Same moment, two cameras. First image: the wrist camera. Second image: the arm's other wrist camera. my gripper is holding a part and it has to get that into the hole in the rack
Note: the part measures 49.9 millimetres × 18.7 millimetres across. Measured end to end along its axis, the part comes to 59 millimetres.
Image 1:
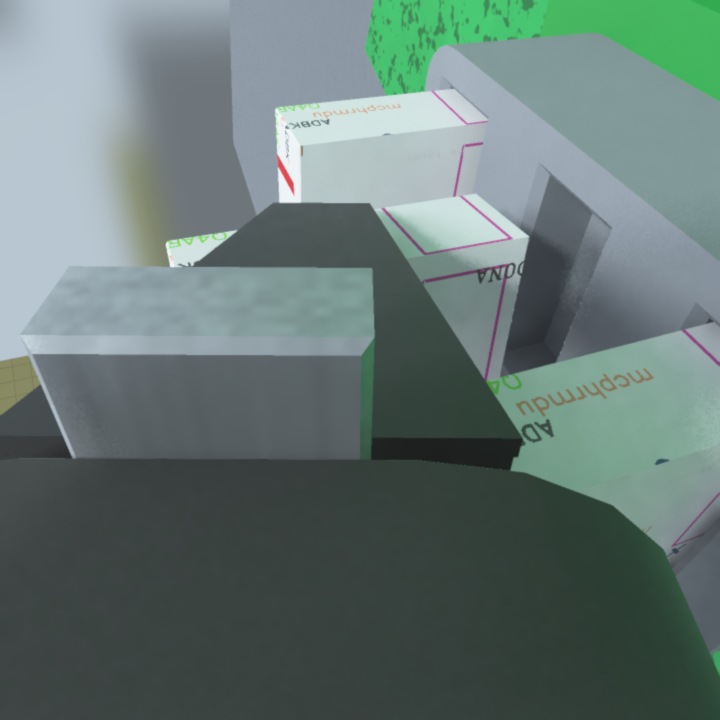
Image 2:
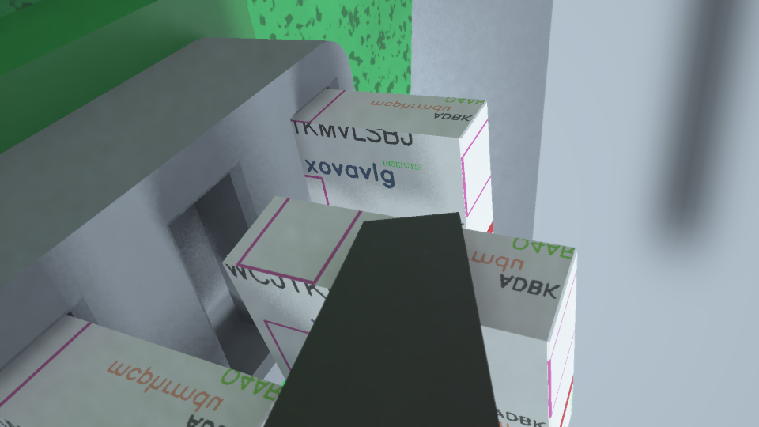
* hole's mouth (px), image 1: (534, 304)
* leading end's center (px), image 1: (483, 323)
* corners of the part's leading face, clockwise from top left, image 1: (477, 193), (530, 236), (487, 437), (449, 385)
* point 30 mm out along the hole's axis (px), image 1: (409, 333)
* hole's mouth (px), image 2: (241, 289)
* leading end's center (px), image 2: (286, 308)
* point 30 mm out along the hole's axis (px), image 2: (355, 318)
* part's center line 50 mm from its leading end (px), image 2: (511, 368)
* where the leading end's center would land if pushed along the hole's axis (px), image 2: (236, 295)
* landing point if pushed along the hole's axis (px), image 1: (539, 310)
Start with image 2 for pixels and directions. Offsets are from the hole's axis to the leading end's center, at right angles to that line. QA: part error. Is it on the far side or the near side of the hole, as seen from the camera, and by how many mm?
Near side, 1.3 mm
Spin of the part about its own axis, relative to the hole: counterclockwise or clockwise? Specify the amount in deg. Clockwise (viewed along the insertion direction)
counterclockwise, 7°
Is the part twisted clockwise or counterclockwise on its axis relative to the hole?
counterclockwise
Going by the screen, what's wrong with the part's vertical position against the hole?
It's low
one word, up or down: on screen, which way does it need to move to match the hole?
up
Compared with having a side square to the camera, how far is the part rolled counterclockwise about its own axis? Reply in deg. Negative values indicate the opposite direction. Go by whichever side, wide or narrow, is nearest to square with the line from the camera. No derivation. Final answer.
-31
